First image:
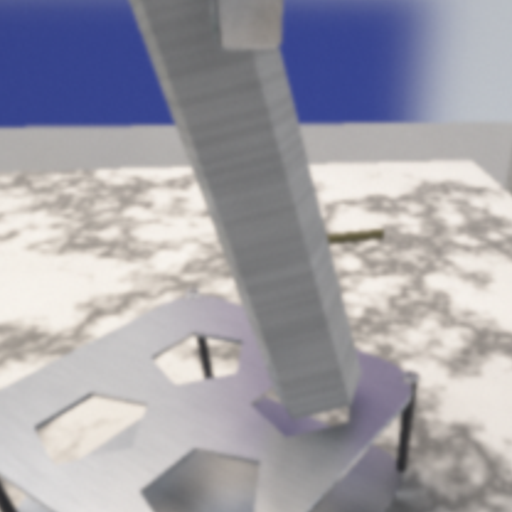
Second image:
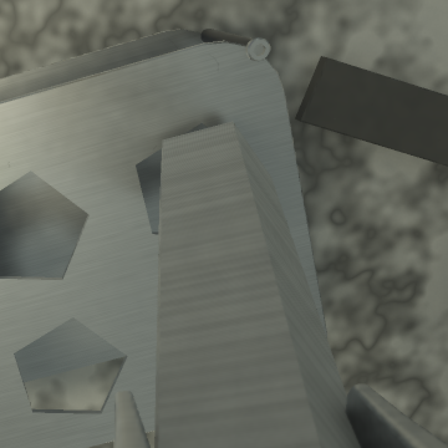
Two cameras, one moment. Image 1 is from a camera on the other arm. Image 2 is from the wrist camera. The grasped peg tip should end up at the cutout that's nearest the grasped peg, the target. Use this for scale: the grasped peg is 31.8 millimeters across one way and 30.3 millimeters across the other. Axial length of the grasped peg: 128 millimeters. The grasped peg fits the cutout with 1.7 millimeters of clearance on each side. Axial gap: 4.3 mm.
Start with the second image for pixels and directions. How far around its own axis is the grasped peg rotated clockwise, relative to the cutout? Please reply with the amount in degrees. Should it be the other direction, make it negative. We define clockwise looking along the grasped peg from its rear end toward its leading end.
14

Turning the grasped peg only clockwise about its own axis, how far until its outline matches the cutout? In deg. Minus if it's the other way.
-14

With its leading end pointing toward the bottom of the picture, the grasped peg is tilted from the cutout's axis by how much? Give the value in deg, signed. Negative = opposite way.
-7

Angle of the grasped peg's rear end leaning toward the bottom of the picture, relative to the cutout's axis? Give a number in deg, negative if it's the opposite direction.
7

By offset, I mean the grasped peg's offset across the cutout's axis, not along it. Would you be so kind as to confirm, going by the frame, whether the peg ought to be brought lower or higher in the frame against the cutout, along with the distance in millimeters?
Lower, 5 mm
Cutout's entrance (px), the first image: (304, 402)
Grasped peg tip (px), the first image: (319, 391)
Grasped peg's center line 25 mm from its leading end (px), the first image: (300, 329)
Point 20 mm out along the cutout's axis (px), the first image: (301, 355)
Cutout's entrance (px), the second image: (194, 186)
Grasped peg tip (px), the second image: (209, 174)
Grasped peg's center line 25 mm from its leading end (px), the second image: (214, 211)
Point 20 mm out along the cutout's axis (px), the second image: (214, 207)
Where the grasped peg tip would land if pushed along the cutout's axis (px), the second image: (205, 170)
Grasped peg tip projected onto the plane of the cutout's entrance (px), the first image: (319, 400)

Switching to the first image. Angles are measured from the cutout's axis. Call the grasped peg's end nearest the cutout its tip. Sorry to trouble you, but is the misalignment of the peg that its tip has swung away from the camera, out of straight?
No

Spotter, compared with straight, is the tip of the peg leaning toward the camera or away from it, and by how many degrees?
Toward the camera, 5°
